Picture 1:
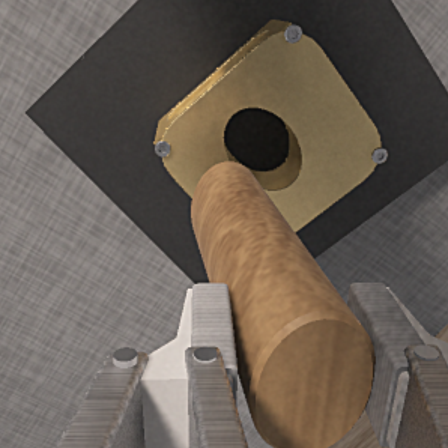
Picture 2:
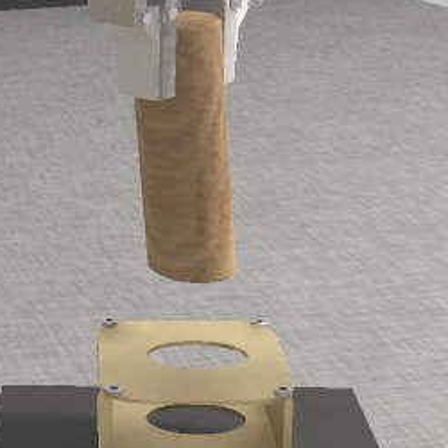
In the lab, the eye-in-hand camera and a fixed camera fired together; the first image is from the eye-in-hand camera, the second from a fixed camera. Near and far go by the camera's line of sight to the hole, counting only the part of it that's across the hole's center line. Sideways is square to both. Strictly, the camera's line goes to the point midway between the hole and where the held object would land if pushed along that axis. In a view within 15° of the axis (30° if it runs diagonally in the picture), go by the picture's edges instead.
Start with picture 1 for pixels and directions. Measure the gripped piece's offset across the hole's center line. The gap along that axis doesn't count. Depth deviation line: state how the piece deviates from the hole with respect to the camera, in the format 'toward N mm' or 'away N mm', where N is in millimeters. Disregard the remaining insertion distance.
away 8.7 mm
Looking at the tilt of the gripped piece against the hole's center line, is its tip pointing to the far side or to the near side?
near side
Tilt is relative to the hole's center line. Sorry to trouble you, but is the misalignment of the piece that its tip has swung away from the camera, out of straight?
No
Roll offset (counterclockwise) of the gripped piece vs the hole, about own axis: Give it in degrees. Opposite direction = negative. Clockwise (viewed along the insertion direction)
-40.6
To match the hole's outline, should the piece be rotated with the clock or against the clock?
against
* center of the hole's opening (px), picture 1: (263, 150)
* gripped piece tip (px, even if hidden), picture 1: (226, 209)
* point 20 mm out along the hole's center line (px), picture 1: (270, 163)
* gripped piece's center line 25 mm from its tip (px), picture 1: (239, 236)
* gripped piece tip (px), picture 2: (191, 268)
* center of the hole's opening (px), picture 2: (197, 354)
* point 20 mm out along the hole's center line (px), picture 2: (197, 307)
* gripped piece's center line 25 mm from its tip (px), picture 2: (187, 211)
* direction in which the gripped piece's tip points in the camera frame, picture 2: [0.13, 0.93, 0.34]
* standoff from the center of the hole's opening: 27.8 mm
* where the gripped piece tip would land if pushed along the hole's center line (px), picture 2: (190, 332)
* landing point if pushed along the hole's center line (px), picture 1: (221, 187)
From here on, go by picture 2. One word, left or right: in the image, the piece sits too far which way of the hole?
left
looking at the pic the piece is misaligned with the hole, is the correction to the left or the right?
to the right
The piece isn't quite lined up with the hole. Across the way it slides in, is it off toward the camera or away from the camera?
away
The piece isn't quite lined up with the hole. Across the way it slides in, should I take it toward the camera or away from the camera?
toward
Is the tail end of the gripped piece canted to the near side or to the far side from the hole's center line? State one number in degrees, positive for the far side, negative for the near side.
-4.4
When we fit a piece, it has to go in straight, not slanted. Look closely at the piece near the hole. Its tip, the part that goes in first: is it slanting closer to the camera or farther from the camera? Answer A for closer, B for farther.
B
